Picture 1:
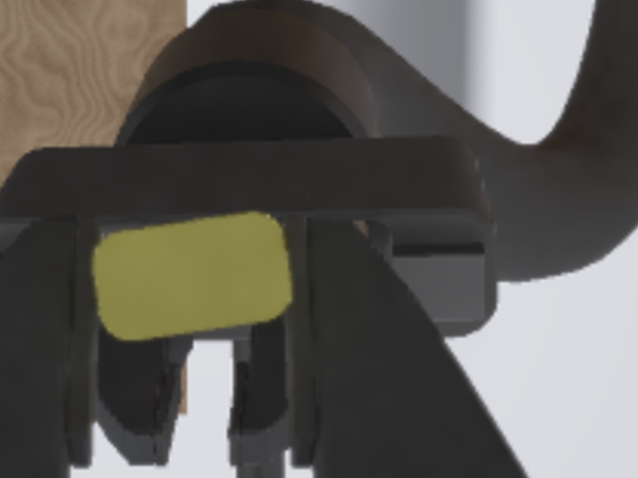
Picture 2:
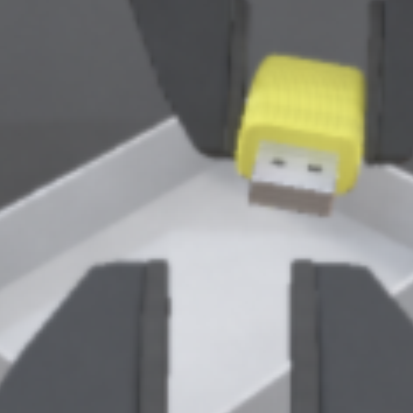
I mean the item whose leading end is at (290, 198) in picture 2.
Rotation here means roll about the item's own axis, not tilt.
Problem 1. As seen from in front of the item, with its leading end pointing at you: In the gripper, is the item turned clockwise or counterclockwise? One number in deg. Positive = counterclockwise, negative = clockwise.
-9
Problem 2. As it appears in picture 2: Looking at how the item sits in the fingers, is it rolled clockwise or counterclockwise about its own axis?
clockwise
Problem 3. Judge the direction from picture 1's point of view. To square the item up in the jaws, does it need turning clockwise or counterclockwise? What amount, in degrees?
9° clockwise
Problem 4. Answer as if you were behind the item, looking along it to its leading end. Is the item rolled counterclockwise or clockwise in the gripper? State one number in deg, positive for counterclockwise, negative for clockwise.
9
